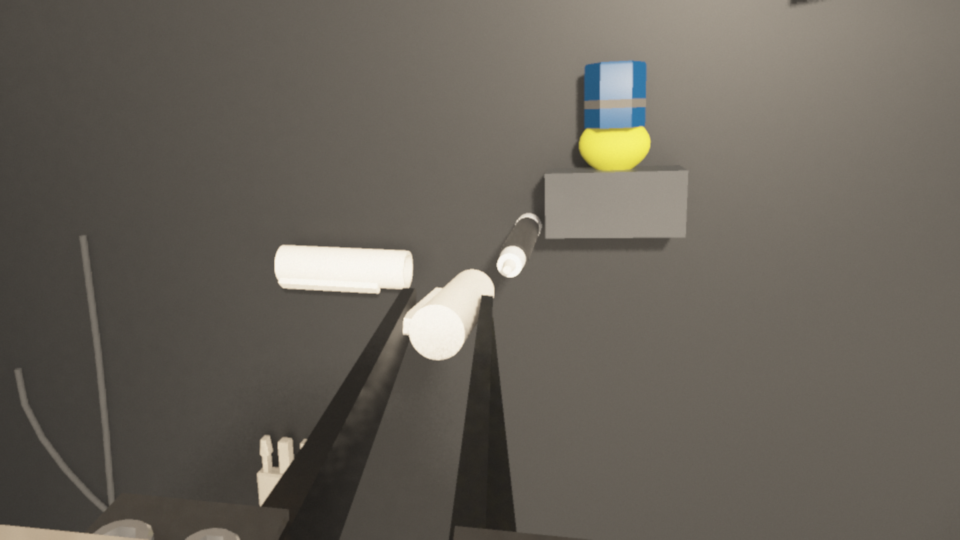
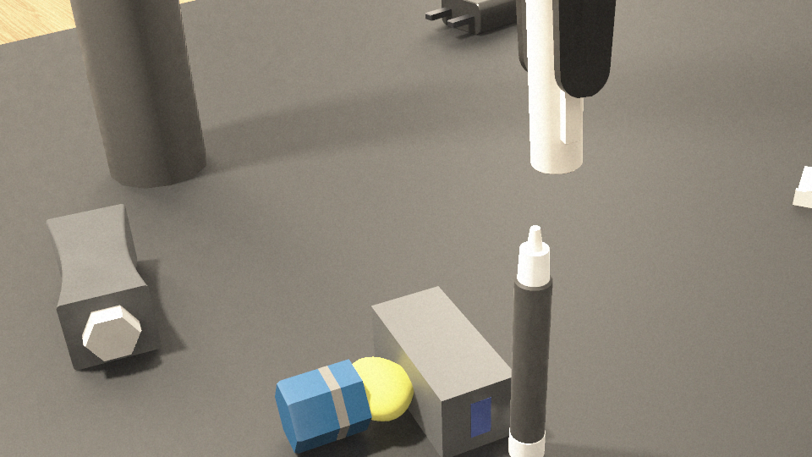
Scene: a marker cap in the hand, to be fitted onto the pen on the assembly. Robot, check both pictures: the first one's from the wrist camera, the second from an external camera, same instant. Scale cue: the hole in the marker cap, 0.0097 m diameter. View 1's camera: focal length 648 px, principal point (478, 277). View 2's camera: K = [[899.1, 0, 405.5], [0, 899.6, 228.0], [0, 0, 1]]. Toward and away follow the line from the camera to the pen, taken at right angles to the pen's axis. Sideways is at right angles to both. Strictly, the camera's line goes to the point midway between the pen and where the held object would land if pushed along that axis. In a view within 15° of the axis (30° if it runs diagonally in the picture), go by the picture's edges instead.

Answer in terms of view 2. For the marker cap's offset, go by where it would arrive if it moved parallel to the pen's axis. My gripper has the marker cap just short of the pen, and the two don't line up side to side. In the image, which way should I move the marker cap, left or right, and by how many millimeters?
Left, 4 mm
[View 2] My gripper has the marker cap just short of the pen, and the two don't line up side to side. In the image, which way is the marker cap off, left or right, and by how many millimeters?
Right, 4 mm
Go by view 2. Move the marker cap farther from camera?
Yes
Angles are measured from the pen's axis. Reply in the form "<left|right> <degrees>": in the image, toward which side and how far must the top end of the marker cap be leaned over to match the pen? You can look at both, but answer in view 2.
right 3.2
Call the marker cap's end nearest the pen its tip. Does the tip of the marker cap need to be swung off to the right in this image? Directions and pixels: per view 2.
No.
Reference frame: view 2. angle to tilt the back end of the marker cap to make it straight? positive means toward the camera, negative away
-2.5°
